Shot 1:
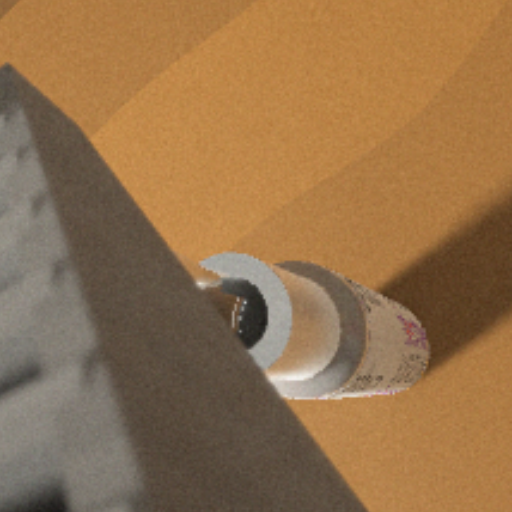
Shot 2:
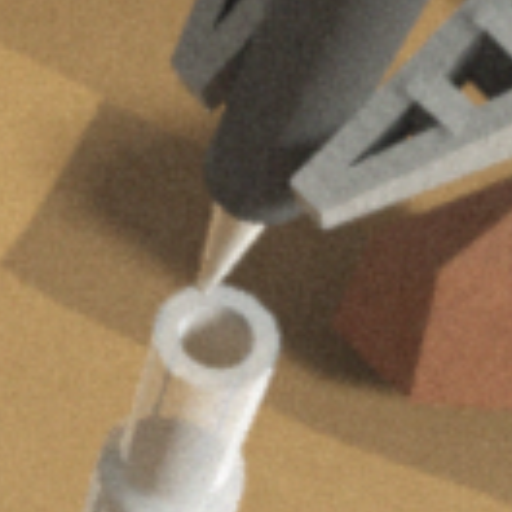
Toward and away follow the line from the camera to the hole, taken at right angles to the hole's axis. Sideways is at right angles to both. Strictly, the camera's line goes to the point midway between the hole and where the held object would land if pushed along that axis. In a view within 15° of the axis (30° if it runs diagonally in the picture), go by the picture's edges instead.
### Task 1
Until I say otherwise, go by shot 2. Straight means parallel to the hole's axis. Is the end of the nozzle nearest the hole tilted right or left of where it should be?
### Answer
left
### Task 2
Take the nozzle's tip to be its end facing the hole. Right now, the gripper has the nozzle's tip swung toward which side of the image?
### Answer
Left
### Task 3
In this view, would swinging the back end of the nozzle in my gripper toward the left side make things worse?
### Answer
No
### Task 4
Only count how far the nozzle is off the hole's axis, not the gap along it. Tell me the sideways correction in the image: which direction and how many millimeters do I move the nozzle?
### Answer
Right, 3.3 mm
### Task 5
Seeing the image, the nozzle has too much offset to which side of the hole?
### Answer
The left
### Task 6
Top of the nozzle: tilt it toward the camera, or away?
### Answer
Away
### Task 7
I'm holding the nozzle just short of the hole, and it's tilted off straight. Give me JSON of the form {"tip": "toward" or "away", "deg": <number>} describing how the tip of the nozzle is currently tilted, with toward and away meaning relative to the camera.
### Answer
{"tip": "away", "deg": 11.1}
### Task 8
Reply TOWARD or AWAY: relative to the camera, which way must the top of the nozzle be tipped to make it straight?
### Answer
AWAY
